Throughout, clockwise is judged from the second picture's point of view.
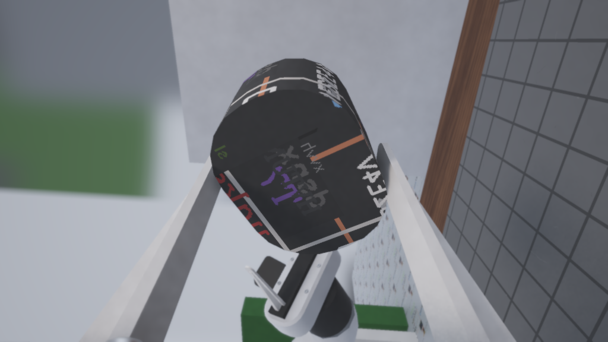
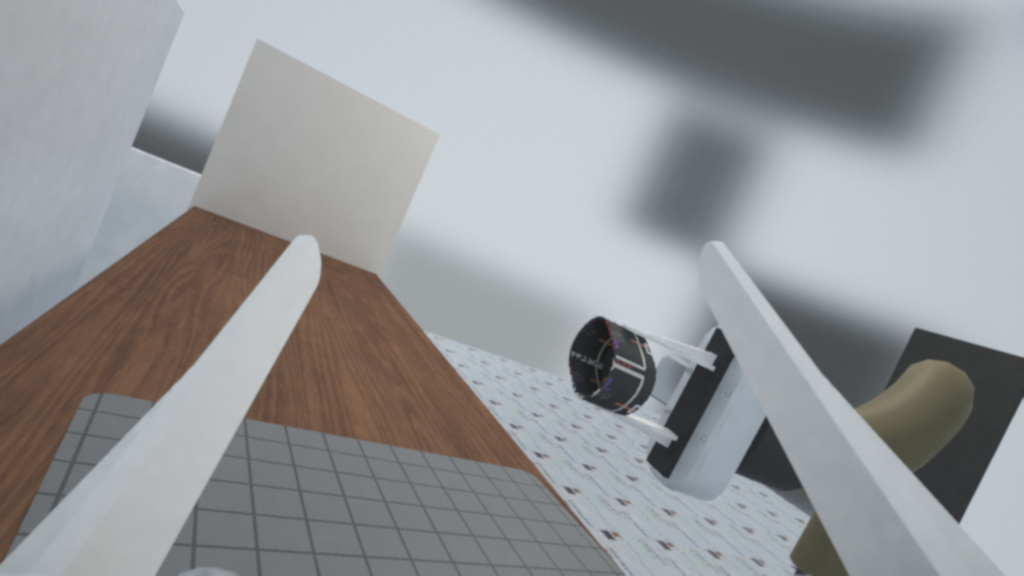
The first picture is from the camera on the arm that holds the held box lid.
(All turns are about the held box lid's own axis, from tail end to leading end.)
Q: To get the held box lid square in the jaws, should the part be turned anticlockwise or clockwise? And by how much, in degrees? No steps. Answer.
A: 29° anticlockwise
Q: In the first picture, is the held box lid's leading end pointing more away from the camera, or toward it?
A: away
